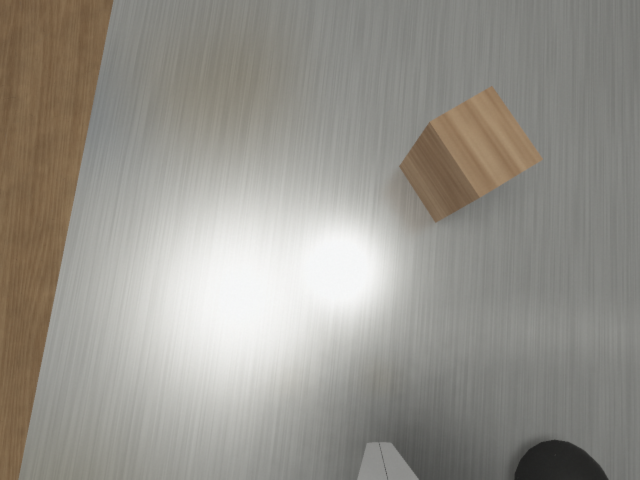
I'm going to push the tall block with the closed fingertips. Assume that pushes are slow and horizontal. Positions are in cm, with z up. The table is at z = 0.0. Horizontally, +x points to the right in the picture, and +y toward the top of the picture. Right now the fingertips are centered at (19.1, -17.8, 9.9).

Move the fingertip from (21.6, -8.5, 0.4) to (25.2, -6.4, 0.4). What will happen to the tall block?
It slides, and turns counterclockwise by about 35° (seen from above).
